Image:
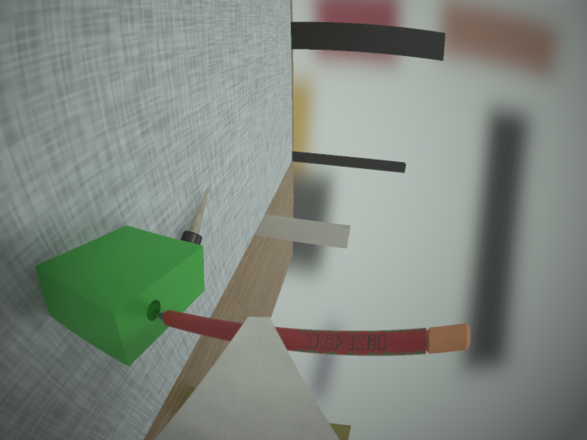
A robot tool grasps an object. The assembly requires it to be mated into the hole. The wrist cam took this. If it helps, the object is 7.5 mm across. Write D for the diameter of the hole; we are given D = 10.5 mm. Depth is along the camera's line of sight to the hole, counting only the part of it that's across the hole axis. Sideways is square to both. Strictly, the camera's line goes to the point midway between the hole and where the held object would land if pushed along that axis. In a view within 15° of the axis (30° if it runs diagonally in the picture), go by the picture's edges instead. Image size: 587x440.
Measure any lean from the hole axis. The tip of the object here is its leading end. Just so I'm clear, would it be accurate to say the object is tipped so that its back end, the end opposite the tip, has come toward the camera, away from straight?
Yes

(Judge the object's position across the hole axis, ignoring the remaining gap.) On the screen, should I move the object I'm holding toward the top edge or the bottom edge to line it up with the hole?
top

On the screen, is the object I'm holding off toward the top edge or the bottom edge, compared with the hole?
bottom

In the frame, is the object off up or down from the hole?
down

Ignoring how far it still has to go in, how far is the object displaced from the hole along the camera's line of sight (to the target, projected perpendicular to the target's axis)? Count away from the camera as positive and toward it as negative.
+3.0 mm

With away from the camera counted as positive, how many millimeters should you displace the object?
-3.0 mm

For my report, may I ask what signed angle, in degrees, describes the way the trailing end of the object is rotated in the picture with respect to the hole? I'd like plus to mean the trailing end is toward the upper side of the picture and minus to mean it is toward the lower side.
+4°

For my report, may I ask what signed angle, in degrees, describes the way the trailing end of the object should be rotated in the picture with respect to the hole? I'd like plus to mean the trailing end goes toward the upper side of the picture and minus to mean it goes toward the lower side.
-4°

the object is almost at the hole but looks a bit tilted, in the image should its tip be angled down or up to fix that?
its tip should be angled up.
